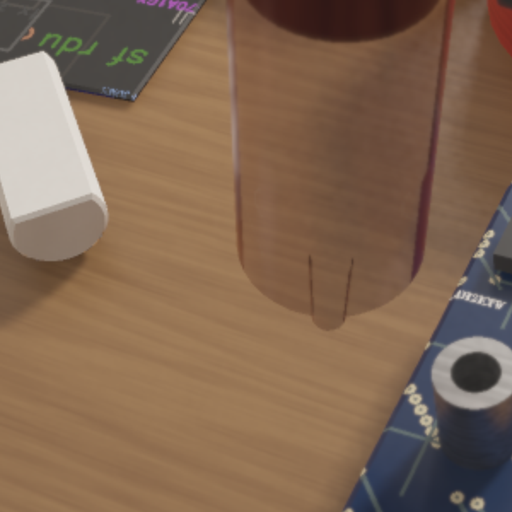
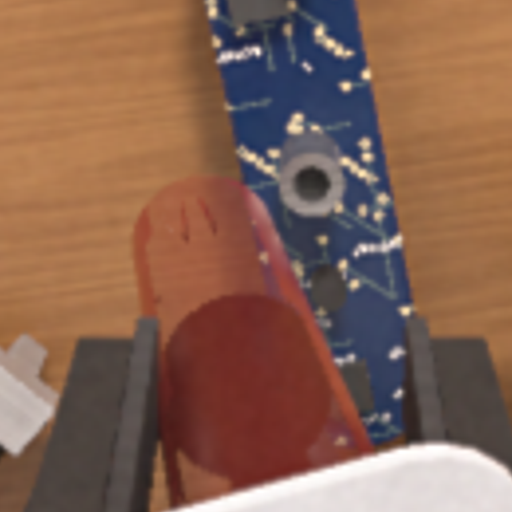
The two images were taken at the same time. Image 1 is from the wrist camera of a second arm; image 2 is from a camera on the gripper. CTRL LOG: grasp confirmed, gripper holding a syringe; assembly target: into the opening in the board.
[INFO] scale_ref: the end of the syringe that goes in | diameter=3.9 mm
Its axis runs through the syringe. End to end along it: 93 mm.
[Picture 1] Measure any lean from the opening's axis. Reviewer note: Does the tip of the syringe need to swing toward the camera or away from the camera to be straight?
The tip needs to swing 5.9° toward the camera.
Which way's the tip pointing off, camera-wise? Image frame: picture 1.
Away from the camera.
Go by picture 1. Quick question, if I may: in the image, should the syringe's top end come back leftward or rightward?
It should come back 7.5° leftward.
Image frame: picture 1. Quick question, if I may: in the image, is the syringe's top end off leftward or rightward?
It is off 7.5° rightward.
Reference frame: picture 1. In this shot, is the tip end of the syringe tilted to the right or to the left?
It's tilted to the left.
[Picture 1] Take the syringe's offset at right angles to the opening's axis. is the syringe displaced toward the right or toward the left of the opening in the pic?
toward the left
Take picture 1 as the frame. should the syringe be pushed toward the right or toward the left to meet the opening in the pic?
toward the right
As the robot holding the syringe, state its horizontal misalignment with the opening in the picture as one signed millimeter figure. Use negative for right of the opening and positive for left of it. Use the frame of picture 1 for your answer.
+12.7 mm
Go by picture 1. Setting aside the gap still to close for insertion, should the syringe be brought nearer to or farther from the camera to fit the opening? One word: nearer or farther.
nearer
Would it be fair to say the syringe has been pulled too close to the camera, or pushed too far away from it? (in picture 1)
pushed
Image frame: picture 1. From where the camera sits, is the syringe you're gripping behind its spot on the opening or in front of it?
Behind
